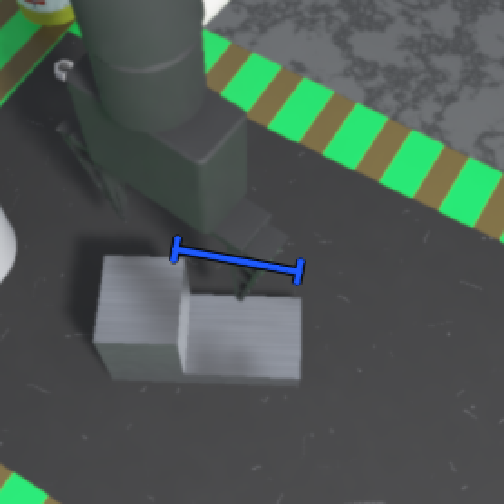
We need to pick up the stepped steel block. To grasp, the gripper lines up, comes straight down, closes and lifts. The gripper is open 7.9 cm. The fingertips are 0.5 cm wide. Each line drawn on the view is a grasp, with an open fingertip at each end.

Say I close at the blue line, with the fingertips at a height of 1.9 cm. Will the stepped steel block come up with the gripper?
No
